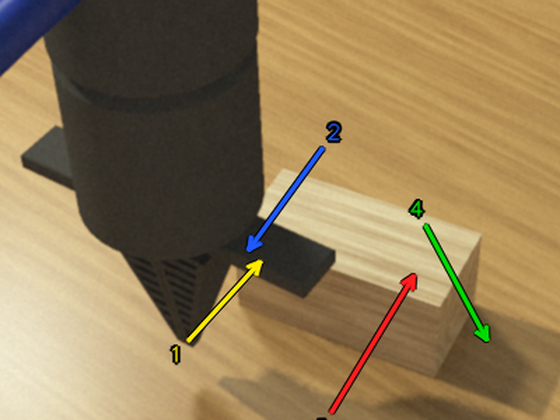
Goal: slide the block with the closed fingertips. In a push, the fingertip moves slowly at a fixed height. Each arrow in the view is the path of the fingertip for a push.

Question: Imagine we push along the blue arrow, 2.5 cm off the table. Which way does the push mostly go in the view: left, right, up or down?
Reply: down

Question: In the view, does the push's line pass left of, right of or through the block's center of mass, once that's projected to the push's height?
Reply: Left of it

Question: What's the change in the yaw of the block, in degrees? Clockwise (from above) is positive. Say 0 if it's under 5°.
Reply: -37
